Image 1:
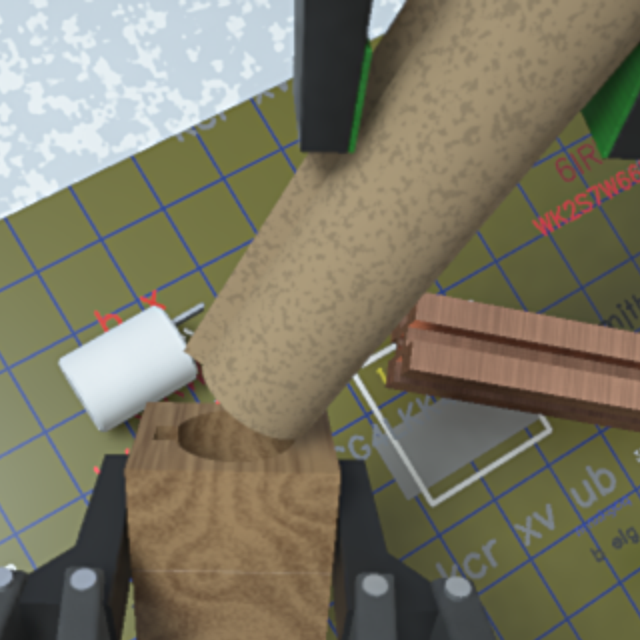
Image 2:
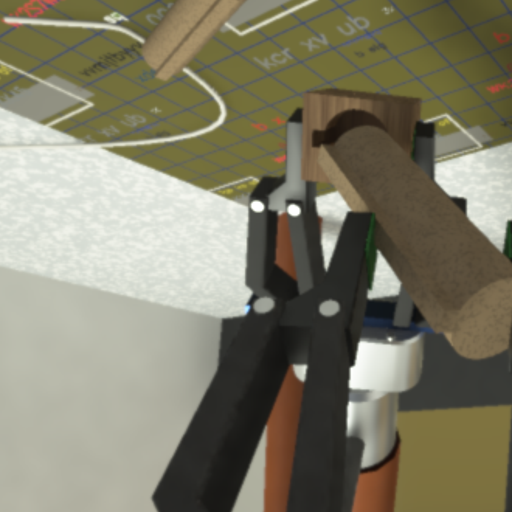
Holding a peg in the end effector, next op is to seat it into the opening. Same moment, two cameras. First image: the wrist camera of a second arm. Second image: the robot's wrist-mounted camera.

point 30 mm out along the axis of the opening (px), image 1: x=236, y=291
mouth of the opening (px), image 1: x=234, y=434
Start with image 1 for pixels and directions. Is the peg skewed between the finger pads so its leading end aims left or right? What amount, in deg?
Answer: left, 28 deg
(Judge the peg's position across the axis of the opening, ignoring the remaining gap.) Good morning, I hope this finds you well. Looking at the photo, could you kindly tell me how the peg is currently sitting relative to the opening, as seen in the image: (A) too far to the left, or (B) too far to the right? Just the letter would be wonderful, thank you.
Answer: B
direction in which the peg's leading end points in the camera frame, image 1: [-0.51, 0.61, 0.61]
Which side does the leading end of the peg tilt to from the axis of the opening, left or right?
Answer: left
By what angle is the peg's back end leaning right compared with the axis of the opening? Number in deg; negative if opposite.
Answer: +29
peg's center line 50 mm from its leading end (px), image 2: x=420, y=228
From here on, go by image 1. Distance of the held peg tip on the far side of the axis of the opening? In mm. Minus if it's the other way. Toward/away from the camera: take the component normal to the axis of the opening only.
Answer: -3.7
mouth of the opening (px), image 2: x=356, y=143
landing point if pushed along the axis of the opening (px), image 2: x=368, y=154
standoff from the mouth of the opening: 11.4 mm
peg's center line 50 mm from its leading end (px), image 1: x=421, y=173
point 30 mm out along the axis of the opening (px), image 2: x=341, y=154
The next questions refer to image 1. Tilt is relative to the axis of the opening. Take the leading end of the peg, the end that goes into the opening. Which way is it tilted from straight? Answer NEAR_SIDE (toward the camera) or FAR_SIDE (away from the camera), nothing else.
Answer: FAR_SIDE
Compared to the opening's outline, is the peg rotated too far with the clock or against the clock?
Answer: with
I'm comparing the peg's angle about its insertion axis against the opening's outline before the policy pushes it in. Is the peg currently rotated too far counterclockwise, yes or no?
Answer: No.
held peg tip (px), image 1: x=258, y=390
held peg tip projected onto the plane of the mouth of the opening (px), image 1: x=257, y=442
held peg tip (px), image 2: x=363, y=158
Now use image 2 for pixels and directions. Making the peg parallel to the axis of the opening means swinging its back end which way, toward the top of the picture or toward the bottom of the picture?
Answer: up
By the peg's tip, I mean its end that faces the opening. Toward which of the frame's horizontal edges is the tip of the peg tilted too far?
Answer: Toward the top edge
